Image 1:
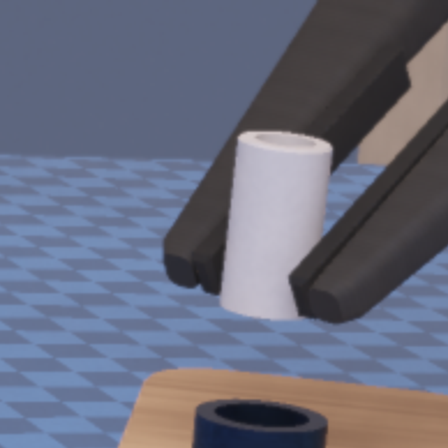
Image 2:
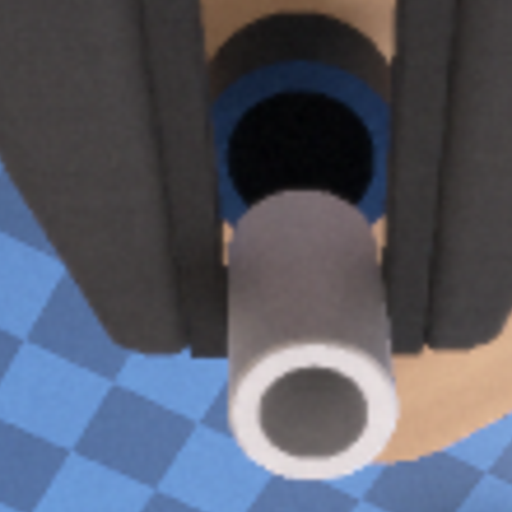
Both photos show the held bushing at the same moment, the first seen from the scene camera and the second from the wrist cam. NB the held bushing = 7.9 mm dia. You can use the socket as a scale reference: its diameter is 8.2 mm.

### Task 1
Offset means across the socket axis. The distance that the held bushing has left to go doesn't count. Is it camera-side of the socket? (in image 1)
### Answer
Yes.
